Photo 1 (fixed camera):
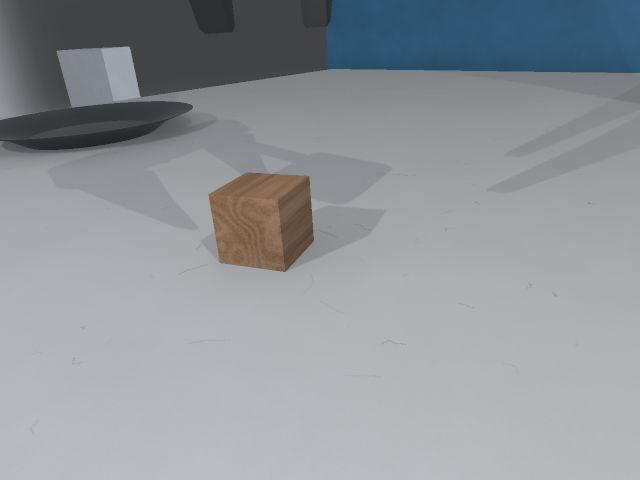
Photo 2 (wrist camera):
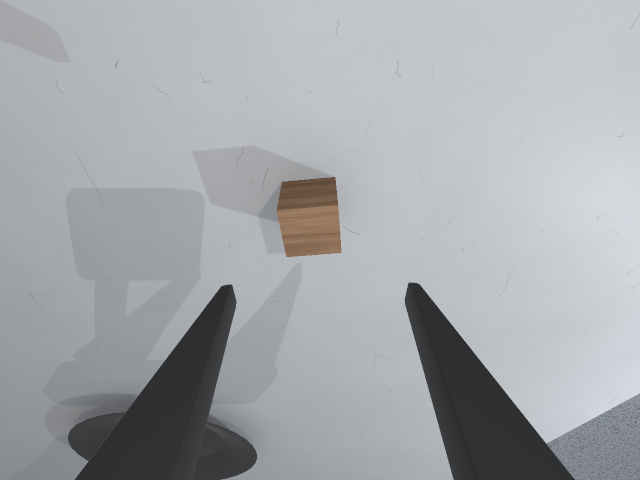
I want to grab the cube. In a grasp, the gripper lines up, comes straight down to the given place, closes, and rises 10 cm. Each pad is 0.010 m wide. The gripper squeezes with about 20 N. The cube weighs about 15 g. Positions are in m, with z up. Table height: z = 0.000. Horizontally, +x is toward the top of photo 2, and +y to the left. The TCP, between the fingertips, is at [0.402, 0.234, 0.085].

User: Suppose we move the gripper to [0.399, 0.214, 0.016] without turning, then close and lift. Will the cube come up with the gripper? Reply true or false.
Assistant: false

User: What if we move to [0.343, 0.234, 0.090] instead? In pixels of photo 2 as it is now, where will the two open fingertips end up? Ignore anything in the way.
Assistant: [254, 395] and [386, 394]

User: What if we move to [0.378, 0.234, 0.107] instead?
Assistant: [231, 395] and [410, 393]

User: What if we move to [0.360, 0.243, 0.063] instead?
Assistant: [239, 321] and [362, 319]

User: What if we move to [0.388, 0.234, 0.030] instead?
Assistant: [261, 230] and [377, 229]
